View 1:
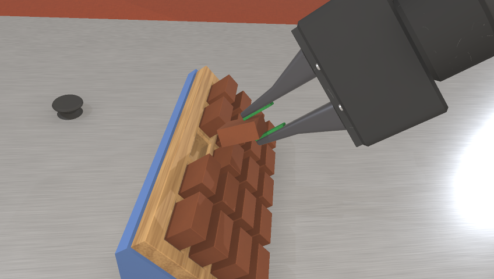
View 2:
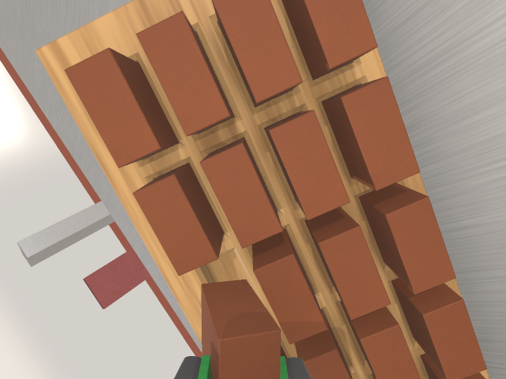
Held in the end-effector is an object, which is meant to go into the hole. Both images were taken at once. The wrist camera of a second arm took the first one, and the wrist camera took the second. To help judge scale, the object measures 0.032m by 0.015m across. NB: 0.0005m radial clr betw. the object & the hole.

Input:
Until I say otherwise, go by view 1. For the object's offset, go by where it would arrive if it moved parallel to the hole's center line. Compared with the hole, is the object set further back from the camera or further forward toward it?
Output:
Further back

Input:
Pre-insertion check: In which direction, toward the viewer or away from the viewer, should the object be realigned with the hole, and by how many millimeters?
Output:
Toward the viewer, 3.3 mm

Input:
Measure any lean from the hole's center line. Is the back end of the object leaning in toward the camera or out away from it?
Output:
away

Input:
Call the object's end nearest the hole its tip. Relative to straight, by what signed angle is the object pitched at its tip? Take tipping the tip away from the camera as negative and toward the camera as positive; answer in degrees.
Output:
+7.8°

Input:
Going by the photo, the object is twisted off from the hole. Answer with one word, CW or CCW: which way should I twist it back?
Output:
CCW

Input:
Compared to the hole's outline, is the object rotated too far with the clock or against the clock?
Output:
with

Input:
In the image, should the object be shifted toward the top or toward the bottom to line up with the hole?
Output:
Toward the bottom

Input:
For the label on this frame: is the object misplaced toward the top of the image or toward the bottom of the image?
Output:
Top

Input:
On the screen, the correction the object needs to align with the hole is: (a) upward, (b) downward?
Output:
(b) downward

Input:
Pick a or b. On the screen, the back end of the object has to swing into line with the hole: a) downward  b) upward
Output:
b

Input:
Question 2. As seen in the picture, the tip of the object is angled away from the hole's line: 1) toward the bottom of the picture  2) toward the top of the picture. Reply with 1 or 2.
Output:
2

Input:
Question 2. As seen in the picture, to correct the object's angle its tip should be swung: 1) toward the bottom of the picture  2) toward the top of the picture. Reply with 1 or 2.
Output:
1
